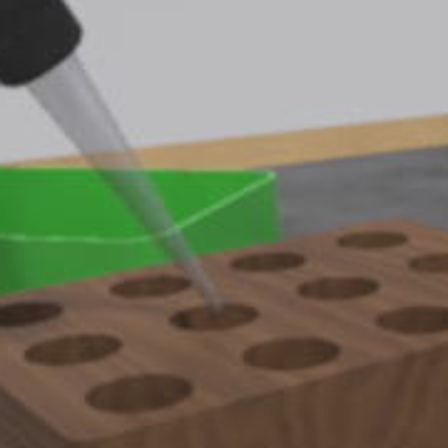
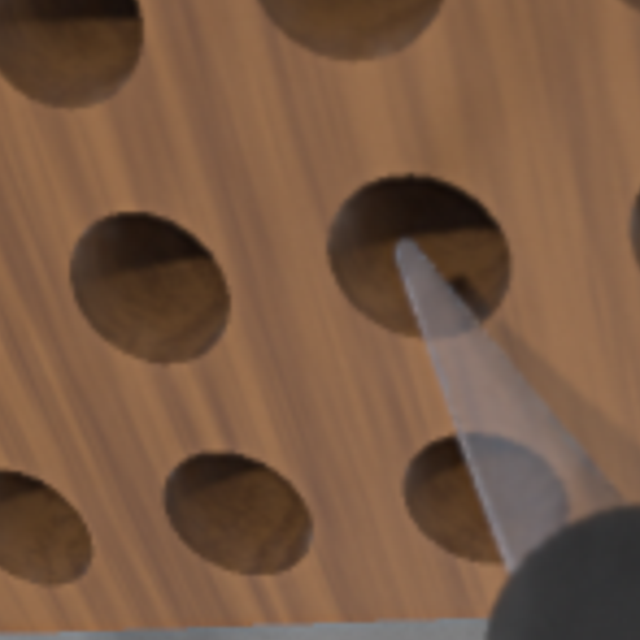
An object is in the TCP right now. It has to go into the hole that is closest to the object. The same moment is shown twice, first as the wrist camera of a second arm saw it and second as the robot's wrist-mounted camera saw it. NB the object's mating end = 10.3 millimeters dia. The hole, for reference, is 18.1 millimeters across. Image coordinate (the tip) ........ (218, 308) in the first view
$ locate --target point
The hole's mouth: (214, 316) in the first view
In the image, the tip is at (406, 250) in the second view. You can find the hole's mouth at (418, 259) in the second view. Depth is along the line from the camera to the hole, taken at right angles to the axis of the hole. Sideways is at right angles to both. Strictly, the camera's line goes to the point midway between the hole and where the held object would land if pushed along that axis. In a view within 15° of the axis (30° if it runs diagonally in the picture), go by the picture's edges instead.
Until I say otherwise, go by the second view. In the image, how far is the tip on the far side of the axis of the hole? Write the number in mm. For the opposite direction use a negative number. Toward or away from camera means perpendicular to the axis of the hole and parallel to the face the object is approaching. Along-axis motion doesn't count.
-1.8

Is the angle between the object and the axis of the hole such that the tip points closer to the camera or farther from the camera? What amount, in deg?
farther, 17.9 degrees

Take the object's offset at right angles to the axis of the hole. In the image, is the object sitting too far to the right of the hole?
No
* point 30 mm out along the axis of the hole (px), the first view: (197, 163)
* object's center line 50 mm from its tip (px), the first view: (62, 87)
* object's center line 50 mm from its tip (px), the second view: (582, 561)
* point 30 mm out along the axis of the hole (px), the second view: (322, 453)
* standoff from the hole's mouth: 2.2 mm
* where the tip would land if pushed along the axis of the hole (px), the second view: (412, 238)
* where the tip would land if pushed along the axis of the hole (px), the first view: (219, 319)

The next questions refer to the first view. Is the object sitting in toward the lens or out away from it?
in

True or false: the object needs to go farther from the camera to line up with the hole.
True

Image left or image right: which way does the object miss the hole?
Image right

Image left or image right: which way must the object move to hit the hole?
Image left
